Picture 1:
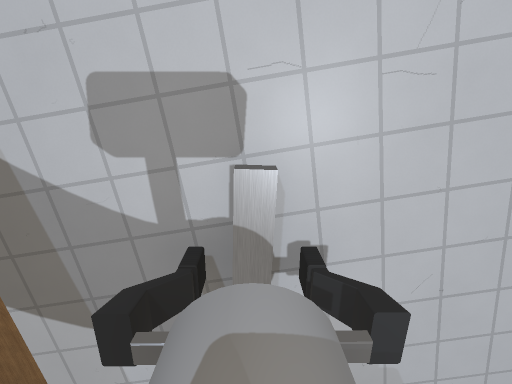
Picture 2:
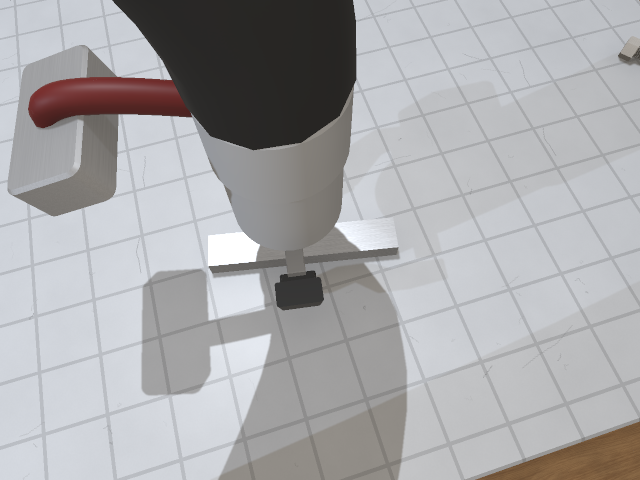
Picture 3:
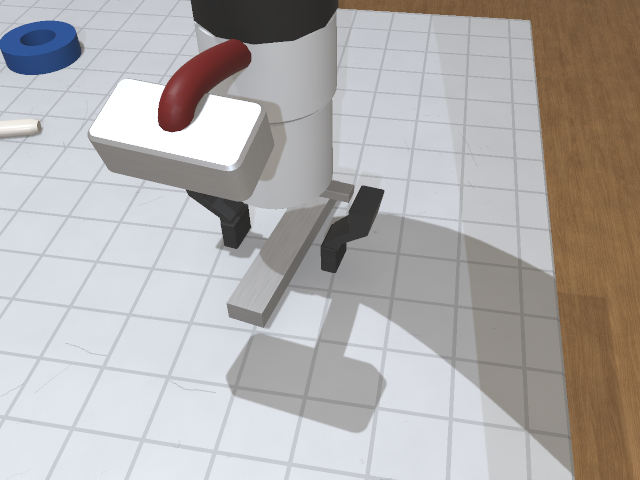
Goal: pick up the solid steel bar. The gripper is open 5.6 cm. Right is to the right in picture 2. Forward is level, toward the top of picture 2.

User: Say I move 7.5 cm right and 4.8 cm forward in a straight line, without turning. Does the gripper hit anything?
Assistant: Yes
